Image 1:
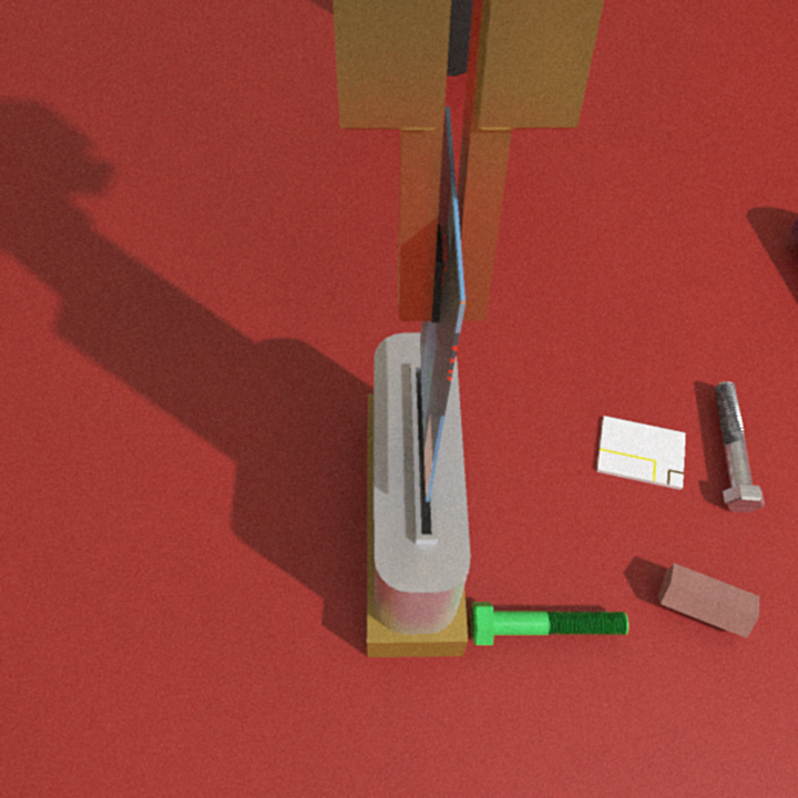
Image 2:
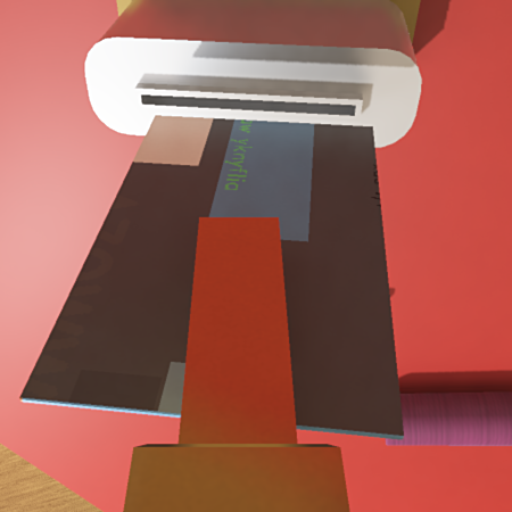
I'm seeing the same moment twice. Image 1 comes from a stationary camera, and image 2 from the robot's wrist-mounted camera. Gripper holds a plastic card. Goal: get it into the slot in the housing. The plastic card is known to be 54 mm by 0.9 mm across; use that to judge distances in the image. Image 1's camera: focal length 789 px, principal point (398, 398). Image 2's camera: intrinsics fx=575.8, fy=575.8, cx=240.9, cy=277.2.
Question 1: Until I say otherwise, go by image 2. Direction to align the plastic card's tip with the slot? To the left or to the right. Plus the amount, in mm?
Left, 4.8 mm
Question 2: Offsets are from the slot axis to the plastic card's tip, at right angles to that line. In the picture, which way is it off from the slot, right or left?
right
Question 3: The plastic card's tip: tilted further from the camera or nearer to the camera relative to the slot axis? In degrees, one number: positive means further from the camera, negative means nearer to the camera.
-1
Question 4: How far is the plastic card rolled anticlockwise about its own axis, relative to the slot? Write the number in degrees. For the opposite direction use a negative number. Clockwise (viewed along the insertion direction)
0
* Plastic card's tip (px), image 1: (424, 416)
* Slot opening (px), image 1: (423, 445)
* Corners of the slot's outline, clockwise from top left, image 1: (415, 367), (424, 367), (432, 534), (421, 534)
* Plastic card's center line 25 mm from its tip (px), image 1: (430, 368)
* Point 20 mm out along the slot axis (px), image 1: (426, 411)
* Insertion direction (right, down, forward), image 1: [-0.02, 0.53, 0.85]
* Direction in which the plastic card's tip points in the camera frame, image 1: [-0.04, 0.53, 0.85]
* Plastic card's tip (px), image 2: (262, 121)
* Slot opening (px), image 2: (246, 104)
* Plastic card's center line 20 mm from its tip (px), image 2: (254, 165)
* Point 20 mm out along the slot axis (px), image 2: (236, 142)
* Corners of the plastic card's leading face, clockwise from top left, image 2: (160, 114), (367, 125), (366, 129), (160, 118)
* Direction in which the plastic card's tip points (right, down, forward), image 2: [0.12, -0.68, 0.73]
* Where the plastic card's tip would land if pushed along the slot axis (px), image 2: (265, 106)
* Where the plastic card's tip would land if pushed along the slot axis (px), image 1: (422, 431)
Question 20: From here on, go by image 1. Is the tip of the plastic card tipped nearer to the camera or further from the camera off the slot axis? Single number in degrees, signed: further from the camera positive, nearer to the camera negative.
0
